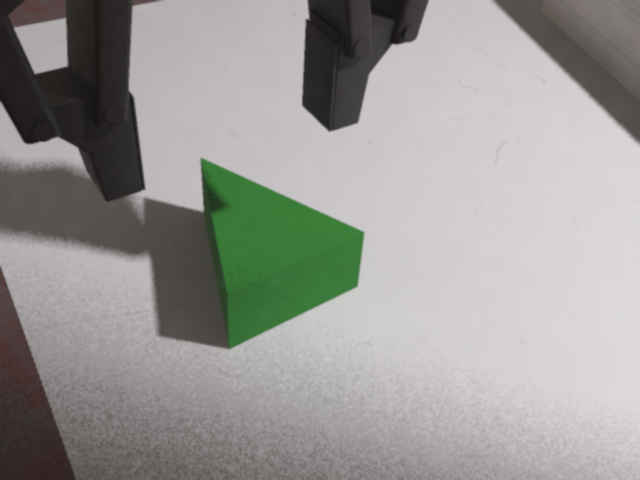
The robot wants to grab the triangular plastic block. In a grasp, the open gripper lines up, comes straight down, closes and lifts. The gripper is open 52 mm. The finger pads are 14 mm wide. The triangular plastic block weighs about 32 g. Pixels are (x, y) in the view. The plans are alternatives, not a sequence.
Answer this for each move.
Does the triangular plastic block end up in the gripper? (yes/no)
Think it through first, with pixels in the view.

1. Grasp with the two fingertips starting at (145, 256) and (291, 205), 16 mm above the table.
Way in: clear.
The fingers overlap it by 9 mm from their tips.
Width at the pads: 26 mm
Once gripped, the pads press on it about 20° from head-on.
Weight: about 32 g
Center of mass: (262, 251), 12 mm horizontally from the middle of where it's gripped
The pads can hold that.
Answer: yes

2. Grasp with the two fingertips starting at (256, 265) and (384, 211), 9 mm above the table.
Way in: a finger hits the triangular plastic block at (266, 245).
Answer: no

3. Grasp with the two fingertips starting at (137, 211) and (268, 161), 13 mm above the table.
Way in: clear.
The fingers overlap it by 11 mm from their tips.
Width at the pads: 6 mm
Once gripped, the pads press on it about 20° from head-on.
Weight: about 32 g
Center of mass: (262, 251), 35 mm horizontally from the middle of where it's gripped
The pads can hold that.
Answer: yes

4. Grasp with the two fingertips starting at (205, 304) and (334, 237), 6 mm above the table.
Way in: clear.
The fingers overlap it by 19 mm from their tips.
Width at the pads: 40 mm
Once gripped, the pads press on it about 20° from head-on.
Weight: about 32 g
Center of mass: (262, 251), 3 mm horizontally from the middle of where it's gripped
The pads can hold that.
Answer: yes

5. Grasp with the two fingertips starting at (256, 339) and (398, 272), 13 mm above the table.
Way in: clear.
Between the pads: nothing. They close 3 mm to the side of it.
Answer: no
